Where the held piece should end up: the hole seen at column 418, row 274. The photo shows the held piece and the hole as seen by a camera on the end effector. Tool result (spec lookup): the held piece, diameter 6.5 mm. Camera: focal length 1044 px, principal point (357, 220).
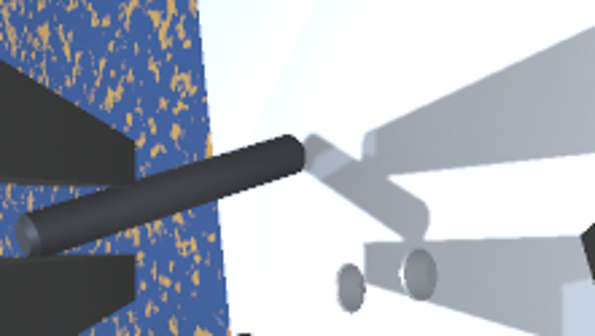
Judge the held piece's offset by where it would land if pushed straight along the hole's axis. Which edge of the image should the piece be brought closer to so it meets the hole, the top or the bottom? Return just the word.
bottom

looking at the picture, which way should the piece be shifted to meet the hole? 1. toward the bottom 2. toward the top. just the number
1

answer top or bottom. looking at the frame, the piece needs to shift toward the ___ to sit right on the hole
bottom

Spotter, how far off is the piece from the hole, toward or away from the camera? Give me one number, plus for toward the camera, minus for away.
-26.9 mm

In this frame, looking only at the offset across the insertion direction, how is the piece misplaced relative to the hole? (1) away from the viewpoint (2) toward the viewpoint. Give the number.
1

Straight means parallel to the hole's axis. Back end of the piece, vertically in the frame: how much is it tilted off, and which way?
16°, down

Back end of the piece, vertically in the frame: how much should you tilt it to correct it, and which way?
16°, up

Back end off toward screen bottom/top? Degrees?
Toward screen bottom, 16°
